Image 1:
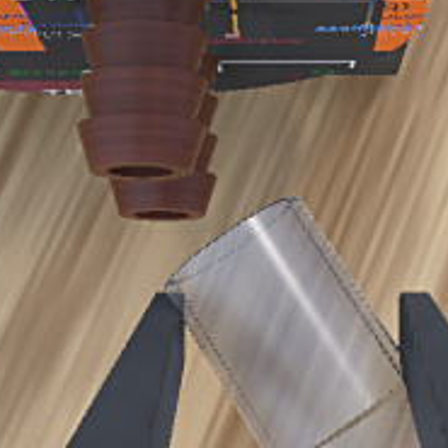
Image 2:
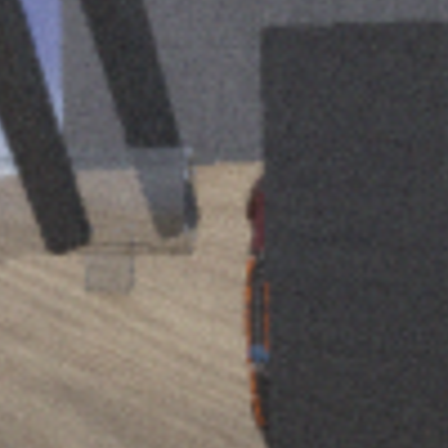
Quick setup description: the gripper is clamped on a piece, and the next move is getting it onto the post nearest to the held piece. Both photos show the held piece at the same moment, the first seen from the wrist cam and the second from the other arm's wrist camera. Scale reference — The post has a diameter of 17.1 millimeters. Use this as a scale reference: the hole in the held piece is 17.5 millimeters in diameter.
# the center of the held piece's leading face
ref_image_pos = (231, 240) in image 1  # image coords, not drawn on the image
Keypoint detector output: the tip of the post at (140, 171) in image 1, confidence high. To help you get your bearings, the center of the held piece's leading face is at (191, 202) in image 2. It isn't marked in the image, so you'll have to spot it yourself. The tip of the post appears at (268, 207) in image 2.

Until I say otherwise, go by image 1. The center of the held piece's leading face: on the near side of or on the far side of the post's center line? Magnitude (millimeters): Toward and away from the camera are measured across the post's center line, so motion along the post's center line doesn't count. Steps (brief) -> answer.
Image 1: leading end at (231, 240), post at (140, 171)
Image 2: leading end at (191, 202), post at (268, 207)
Let g be the gap along the axis, d the offset away from image 1's camera, and s the offset to the right in image 1
s ≈ 11.8 mm
In image 1 it looks 8.3 mm out along the axis: 0.98 g + 0.17 d - 0.01 s = 8.3
In image 2 it looks 0.2 mm across the axis (down is positive): 0.98 d + 0.2 s = 0.2
Solving: g = 9.0 mm, d = -2.2 mm
Final answer: near side, 2.2 mm

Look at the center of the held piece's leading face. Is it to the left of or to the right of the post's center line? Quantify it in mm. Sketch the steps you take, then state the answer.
Leading end at (231, 240), post at (140, 171)
Gap along the axis ≈ 8.9 mm
Pushed straight on, it lands at (232, 169)
Its miss has a component of 91.7 px right
Scale that way ≈ 7.77 px/mm
Offset = 91.7 / 7.77 = 11.8 mm
Final answer: right, 11.8 mm

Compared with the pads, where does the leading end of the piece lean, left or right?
left

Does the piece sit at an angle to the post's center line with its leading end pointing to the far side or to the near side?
far side

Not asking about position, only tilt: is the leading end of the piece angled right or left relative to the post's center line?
left

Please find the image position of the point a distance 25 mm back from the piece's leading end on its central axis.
(343, 418)

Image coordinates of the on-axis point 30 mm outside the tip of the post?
(131, 420)

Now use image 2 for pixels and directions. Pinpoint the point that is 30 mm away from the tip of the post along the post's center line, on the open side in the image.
(150, 198)

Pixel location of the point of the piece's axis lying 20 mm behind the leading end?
(89, 201)

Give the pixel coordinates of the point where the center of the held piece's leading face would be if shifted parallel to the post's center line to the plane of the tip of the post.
(228, 205)

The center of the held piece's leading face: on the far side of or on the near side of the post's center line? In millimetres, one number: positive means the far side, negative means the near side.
-12.0

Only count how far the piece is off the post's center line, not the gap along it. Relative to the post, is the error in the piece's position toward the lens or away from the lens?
Toward the lens

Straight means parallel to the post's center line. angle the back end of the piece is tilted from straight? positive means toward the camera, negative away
+33°

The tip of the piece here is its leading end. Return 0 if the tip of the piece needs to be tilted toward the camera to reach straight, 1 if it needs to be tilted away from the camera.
0
